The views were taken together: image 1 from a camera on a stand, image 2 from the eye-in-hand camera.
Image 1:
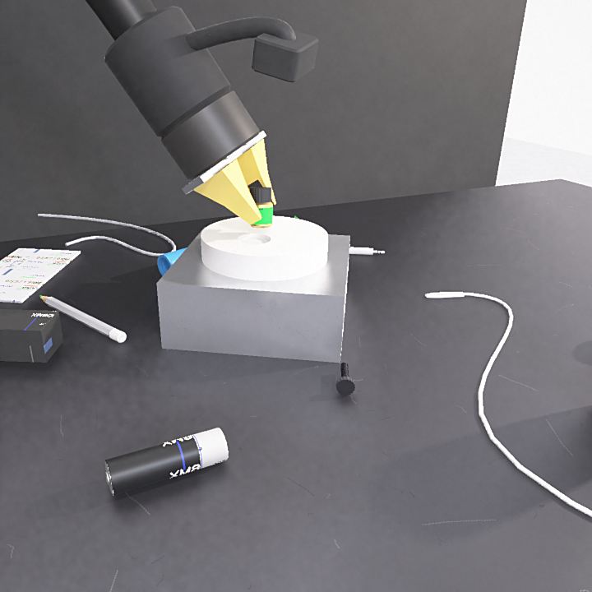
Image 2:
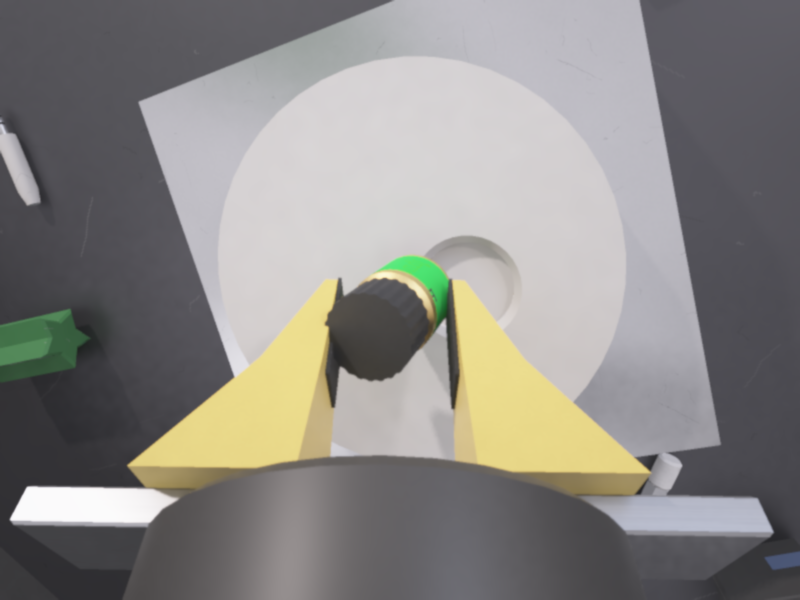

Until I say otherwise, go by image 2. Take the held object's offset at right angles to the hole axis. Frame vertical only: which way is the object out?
Toward the top

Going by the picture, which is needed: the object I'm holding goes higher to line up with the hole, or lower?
lower

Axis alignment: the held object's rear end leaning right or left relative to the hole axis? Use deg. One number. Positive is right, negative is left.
-8

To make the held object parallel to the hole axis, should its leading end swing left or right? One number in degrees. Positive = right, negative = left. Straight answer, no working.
-8

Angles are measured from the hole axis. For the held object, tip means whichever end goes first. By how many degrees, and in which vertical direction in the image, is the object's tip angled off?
5° up

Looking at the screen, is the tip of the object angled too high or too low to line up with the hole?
Too high

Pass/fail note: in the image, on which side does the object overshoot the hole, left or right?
Left

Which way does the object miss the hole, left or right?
left

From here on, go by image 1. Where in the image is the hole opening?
(254, 238)

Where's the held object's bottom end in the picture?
(261, 226)

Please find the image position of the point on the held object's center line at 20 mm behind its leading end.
(260, 204)

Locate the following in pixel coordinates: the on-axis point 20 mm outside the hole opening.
(254, 216)

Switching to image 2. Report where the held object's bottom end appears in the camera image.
(417, 290)

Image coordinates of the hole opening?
(466, 289)

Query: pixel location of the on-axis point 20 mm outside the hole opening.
(460, 306)

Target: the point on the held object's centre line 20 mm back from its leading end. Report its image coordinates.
(391, 315)

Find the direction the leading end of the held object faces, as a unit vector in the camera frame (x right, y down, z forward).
[0.33, -0.30, 0.89]

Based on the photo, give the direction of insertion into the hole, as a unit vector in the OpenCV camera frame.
[0.20, -0.22, 0.95]

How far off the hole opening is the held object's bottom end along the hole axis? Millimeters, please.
7.7 mm

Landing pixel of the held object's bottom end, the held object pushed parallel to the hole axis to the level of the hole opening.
(421, 285)

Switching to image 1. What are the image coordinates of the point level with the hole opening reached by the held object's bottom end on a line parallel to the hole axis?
(261, 235)

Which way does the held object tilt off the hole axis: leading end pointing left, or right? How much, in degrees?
Right, 1°
